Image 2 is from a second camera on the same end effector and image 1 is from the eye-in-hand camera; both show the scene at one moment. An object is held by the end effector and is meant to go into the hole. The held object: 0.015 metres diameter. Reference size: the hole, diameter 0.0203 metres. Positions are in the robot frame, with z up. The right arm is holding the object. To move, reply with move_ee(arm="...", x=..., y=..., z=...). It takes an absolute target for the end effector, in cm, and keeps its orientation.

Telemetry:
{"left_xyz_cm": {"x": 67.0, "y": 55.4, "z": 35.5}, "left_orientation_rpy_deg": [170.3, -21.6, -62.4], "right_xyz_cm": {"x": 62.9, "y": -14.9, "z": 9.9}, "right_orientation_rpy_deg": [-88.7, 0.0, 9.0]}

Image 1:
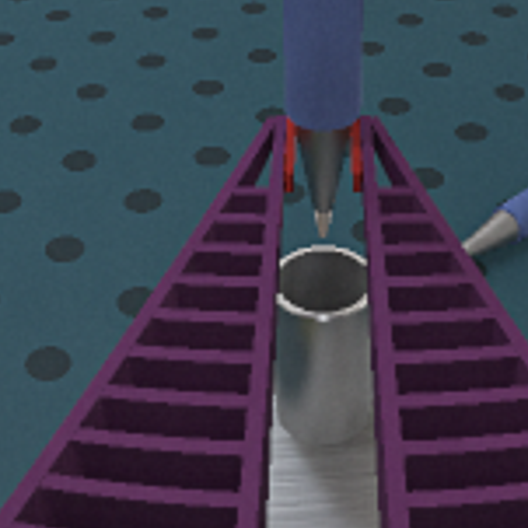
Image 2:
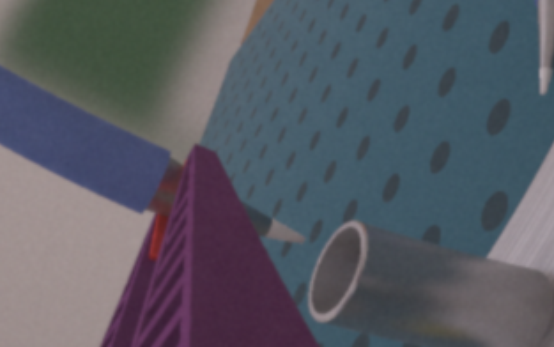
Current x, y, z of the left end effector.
{"x": 67.0, "y": 55.4, "z": 35.5}
